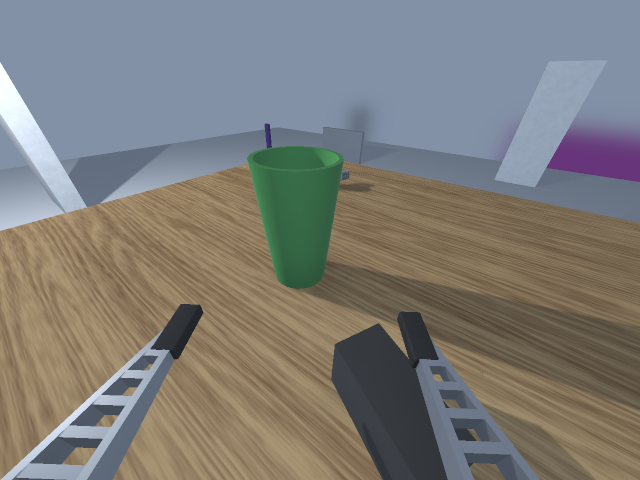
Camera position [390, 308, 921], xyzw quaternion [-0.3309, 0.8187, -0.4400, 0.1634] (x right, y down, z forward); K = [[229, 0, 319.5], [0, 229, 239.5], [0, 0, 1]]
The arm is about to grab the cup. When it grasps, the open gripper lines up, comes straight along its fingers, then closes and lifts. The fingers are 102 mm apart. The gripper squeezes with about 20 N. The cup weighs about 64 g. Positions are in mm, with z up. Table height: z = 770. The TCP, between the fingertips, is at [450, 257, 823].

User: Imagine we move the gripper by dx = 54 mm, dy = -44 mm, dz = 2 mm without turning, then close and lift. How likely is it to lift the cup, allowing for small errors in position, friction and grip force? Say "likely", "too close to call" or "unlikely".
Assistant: unlikely
